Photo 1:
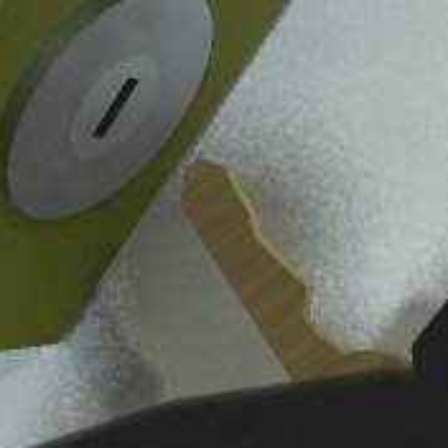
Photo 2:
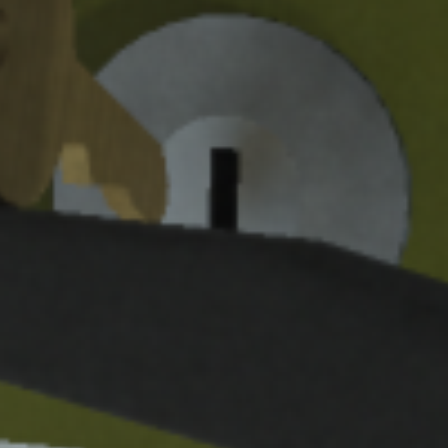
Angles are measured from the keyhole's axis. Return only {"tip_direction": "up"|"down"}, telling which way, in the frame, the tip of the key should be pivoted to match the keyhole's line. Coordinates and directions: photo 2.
{"tip_direction": "up"}
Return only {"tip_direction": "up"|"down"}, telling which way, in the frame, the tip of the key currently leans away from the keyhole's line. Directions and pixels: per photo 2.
{"tip_direction": "down"}
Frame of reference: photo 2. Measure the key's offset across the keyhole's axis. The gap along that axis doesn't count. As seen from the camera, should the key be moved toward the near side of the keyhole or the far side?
near
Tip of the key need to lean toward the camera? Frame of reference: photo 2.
Yes
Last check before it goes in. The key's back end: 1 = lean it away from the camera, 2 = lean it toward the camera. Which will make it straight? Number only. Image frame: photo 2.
1
